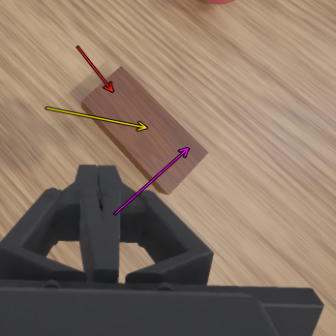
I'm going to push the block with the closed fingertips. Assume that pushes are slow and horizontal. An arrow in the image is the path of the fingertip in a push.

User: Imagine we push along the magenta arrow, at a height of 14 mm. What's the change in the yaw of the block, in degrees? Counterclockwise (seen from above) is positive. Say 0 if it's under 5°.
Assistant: 43
